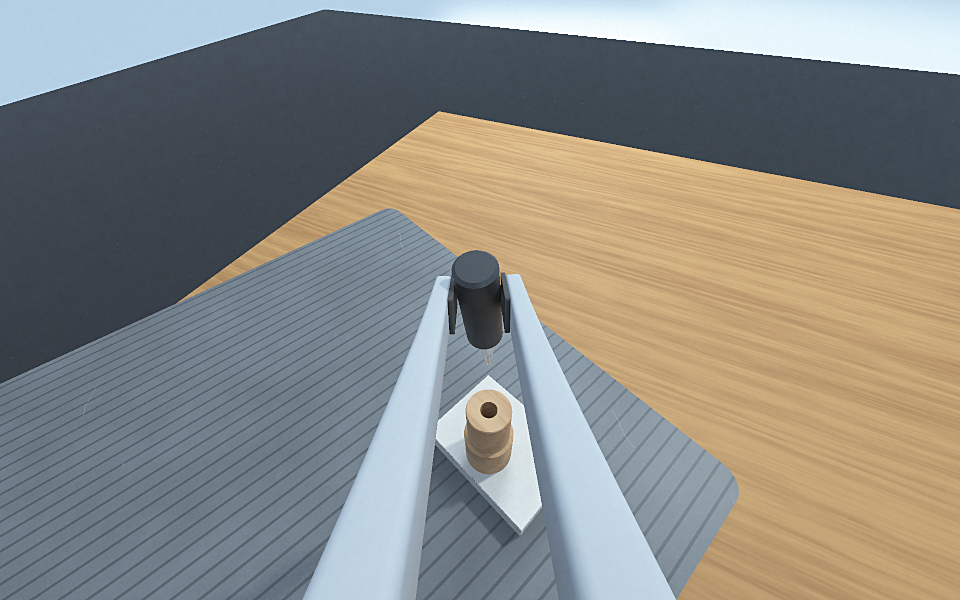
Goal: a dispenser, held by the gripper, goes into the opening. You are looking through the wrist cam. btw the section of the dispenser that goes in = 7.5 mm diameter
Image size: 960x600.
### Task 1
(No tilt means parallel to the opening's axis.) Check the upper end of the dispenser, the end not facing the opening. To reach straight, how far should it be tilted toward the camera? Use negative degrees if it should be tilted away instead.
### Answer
-10°

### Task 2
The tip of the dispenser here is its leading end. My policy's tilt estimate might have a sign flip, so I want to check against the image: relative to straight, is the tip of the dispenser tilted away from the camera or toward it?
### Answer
The tip is tilted away from the camera.

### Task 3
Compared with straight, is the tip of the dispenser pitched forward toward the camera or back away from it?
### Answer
The tip is pitched back away from the camera.

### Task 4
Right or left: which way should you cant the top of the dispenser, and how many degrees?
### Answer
Right, 3 degrees
